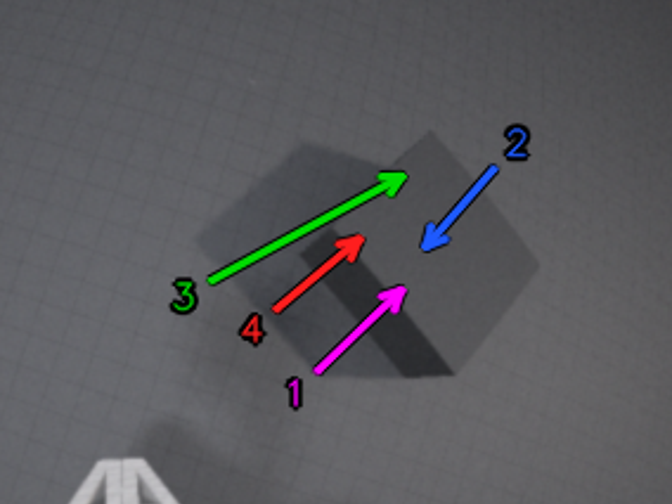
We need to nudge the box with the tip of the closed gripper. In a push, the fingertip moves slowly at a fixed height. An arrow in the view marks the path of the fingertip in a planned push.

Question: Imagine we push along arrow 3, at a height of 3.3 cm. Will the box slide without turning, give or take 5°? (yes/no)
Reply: no

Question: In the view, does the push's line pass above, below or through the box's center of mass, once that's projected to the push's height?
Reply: Above it

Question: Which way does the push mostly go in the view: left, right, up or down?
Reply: right

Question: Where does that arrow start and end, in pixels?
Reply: From (211, 280) to (402, 176)
